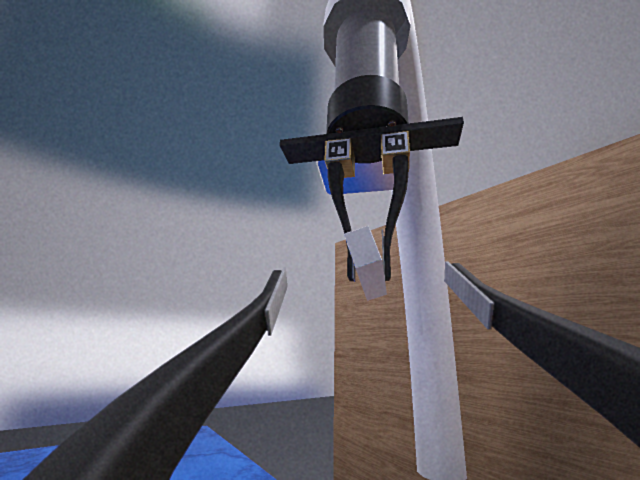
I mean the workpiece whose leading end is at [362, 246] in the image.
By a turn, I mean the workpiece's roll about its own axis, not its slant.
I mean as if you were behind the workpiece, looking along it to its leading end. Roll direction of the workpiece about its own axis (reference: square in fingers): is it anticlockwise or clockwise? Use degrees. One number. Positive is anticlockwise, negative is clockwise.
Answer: -18

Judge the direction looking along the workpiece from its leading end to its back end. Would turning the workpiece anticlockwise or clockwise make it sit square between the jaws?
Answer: Clockwise
